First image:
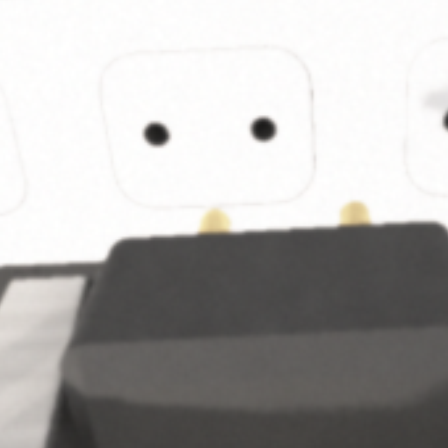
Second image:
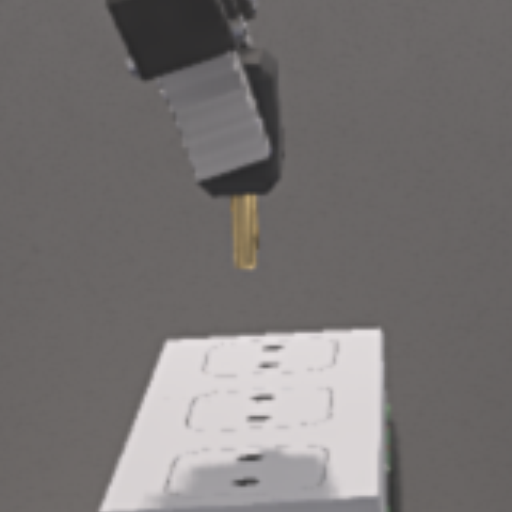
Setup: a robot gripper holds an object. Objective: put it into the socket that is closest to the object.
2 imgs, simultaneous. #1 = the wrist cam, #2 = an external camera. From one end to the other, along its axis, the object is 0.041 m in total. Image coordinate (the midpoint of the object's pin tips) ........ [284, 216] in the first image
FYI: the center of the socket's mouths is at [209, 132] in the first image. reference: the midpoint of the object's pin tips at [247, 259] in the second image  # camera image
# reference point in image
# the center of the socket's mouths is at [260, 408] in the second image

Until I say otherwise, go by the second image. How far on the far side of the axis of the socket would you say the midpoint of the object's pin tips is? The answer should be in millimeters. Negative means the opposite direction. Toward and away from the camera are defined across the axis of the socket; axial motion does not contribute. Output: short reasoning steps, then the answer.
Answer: The second image: tip at [247, 259], socket at [260, 408]
The first image: tip at [284, 216], socket at [209, 132]
Let g be the gap along the axis, d the offset away from the second image's camera, and s the offset to the right in the second image
s ≈ -0.7 mm
In the second image it looks 29.9 mm out along the axis: 0.98 g + 0.22 d = 29.9
In the first image it looks 12.9 mm across the axis (right is positive): -0.91 d - 0.41 s = 12.9
Solving: g = 33.6 mm, d = -13.9 mm
=> -13.9

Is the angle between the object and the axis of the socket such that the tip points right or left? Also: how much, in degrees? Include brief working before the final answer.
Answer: Tip at [247, 259]
10 mm back along its center line: [244, 210]
If it were straight, that would be at [244, 210]
The difference has a component of 0.0 px left
At about 5.04 px/mm, that's 0.0 / 5.04 = 0.0 mm
Its back end leans asin(0.0 / 10) = 0° that way
=> 0°

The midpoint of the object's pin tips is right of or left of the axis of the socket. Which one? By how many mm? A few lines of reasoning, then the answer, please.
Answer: Tip at [247, 259], socket at [260, 408]
Gap along the axis ≈ 33.7 mm
Pushed straight in, it lands at [258, 423]
Its miss has a component of 3.4 px left
Scale that way ≈ 4.92 px/mm
Offset = 3.4 / 4.92 = 0.7 mm
=> Left, 0.7 mm

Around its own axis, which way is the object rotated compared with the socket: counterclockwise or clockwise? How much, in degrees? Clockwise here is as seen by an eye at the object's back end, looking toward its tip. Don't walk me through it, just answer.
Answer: Counterclockwise, 1°
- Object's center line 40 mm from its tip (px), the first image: [277, 420]
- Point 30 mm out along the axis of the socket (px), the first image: [188, 209]
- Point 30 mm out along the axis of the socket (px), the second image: [251, 265]
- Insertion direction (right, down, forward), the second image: [0.04, 0.99, 0.16]
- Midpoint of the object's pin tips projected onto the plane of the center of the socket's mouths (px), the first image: [288, 127]
